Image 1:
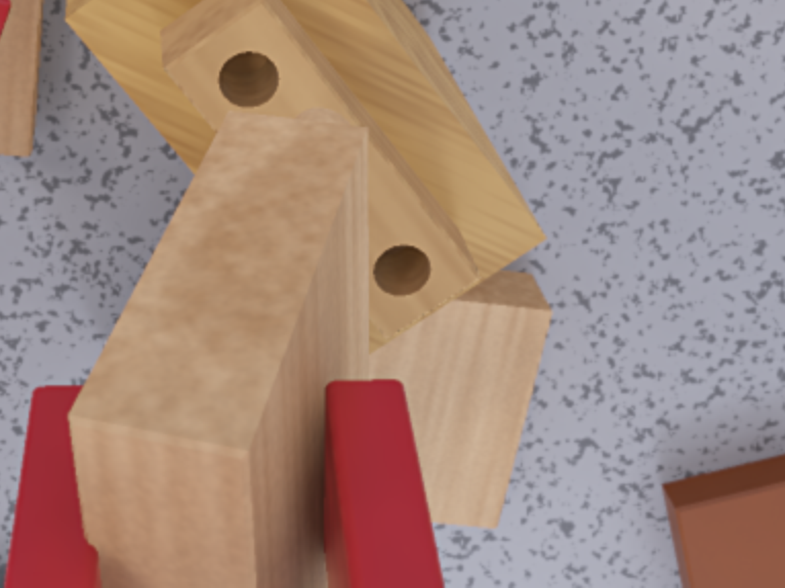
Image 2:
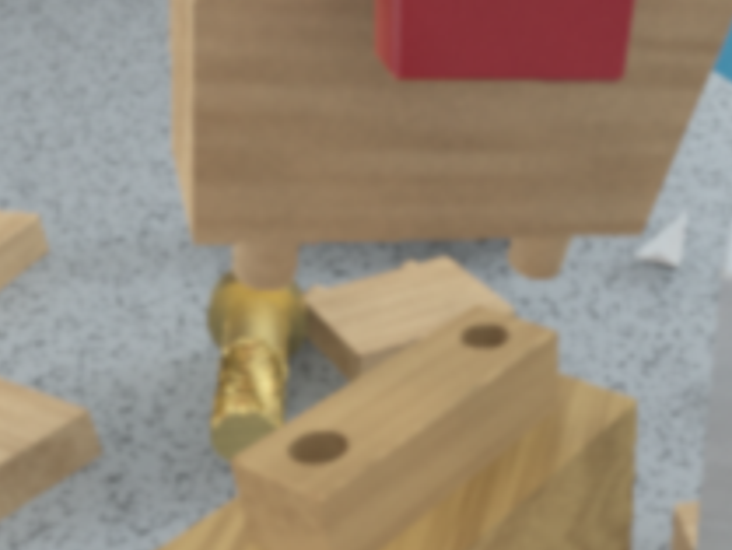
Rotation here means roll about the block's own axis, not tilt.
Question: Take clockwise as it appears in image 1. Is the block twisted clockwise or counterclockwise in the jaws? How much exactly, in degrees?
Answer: counterclockwise, 2°
